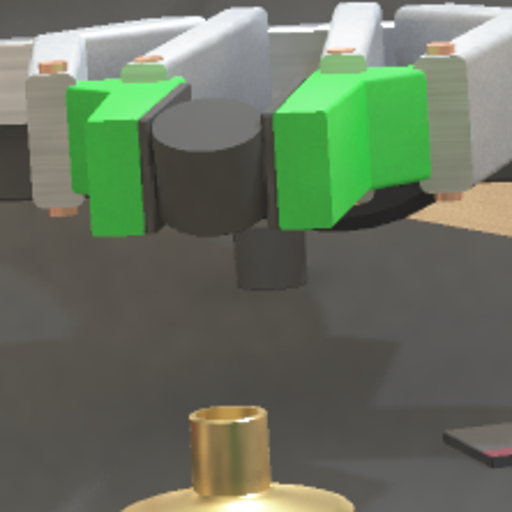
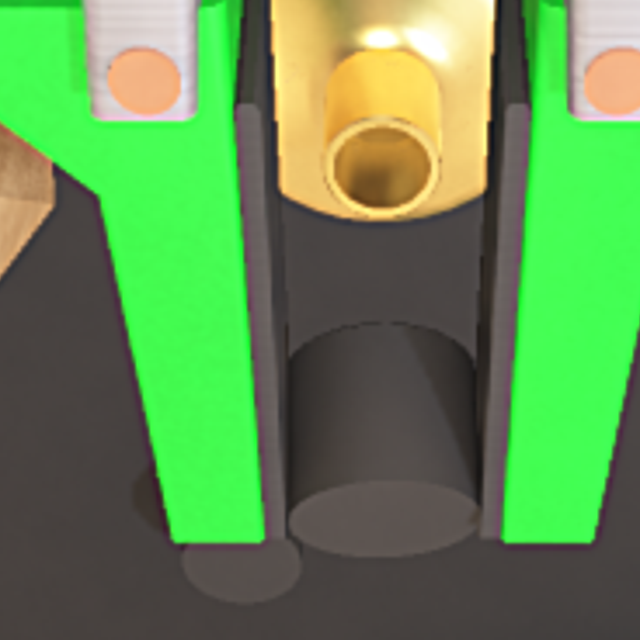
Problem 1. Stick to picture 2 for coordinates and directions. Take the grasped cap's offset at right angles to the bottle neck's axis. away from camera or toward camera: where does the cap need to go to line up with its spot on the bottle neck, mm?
away from camera, 1.4 mm

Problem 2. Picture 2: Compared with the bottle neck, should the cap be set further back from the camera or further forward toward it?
Further back

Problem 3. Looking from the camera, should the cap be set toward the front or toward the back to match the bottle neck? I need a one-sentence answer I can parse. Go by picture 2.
It should be set toward the back.

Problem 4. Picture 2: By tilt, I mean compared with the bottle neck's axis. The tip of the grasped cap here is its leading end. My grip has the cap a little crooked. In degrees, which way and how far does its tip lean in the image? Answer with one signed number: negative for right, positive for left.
2°

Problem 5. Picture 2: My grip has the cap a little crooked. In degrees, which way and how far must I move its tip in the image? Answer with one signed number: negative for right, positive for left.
-2°

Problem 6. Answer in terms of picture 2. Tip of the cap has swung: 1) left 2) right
1

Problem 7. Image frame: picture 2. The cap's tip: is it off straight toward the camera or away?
Toward, by 21°.

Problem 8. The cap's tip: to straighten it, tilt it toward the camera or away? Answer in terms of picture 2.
Away, by 21°.

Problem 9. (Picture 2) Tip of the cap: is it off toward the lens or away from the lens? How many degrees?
Toward the lens, 21°
